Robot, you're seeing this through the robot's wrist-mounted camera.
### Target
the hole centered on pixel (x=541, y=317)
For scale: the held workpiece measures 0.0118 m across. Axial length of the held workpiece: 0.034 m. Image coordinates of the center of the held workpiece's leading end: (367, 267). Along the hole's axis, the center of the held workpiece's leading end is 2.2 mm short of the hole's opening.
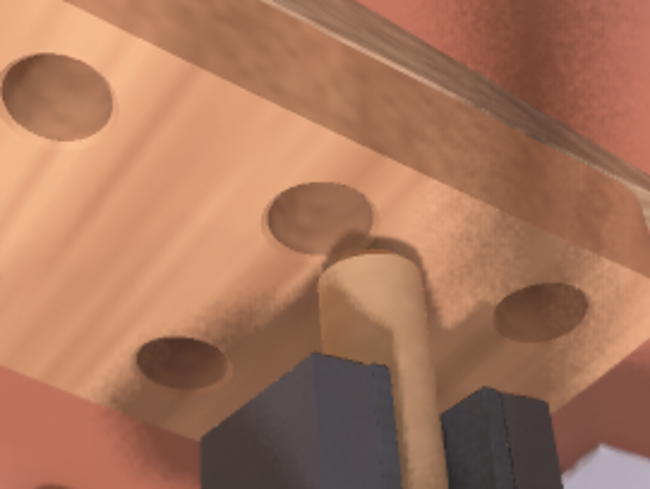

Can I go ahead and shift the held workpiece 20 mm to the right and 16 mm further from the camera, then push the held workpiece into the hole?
No. Swing the held workpiece's back end 3° to the left and 10° nearer to the camera, pivoting on its tip. Then make that move, and guide it straight in.
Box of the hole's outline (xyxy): [493, 286, 588, 347]
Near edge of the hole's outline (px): (540, 287)
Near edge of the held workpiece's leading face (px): (363, 249)
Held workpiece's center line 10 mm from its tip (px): (375, 342)
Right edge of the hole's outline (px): (588, 310)
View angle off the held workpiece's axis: 58°
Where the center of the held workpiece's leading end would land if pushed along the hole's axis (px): (367, 253)
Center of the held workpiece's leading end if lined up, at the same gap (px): (543, 331)
